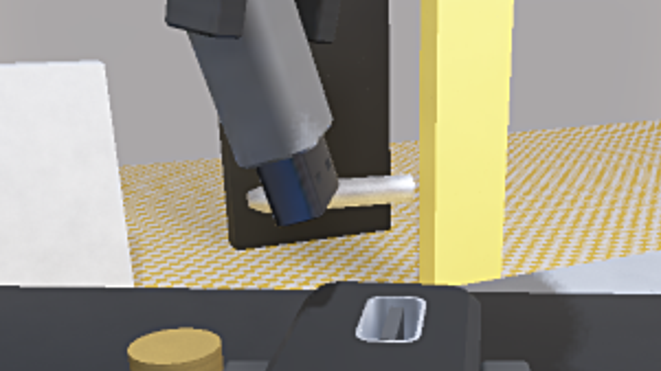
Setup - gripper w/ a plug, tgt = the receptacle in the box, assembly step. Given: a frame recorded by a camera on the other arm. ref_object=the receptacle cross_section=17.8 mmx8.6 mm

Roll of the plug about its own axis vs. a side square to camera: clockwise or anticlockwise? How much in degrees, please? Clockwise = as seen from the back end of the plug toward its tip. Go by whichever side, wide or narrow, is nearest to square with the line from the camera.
Clockwise, 18°
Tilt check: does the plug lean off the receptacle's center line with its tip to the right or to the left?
Right
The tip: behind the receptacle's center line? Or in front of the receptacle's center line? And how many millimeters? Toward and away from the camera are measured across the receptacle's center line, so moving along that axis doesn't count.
Behind, 7.8 mm
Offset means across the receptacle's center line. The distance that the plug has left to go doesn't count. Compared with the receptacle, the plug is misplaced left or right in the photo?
Left
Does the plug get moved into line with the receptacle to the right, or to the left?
right
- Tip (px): (309, 205)
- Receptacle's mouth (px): (392, 317)
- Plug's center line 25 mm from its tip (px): (253, 46)
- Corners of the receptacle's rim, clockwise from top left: (372, 297), (423, 298), (414, 341), (357, 339)
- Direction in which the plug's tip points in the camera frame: [0.28, 0.86, 0.43]
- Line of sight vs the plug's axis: 76°
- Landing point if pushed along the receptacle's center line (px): (314, 301)
